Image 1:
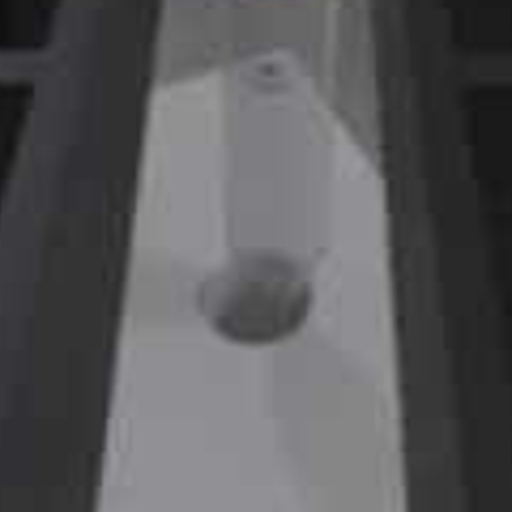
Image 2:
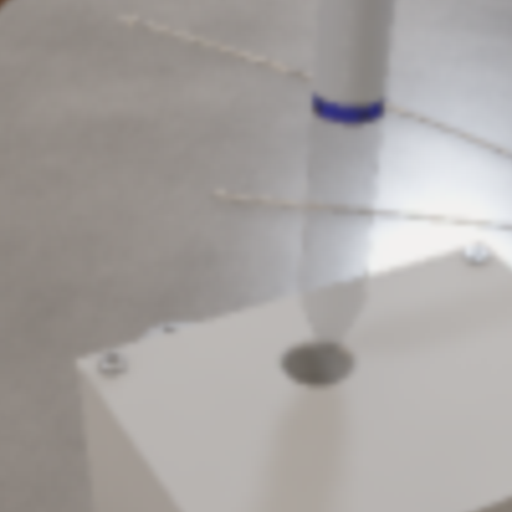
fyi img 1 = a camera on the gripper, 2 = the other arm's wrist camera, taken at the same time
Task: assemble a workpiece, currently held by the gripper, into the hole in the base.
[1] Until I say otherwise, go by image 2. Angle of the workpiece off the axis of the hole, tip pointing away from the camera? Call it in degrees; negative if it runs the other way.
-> -2
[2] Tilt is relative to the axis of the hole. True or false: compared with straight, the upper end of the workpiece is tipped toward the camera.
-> False
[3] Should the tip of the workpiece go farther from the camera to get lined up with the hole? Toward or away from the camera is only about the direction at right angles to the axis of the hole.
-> no
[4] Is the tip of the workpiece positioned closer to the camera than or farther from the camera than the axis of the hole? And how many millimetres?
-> 3.1 mm farther
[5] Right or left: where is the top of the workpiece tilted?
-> right
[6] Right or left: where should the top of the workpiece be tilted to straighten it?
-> left
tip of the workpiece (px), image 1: (279, 299)
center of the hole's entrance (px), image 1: (256, 293)
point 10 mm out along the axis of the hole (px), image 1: (253, 228)
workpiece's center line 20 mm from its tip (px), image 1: (278, 172)
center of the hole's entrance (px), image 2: (317, 362)
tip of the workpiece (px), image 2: (327, 348)
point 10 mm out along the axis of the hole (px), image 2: (318, 319)
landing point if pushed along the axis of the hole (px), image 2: (327, 353)
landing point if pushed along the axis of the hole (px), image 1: (280, 307)
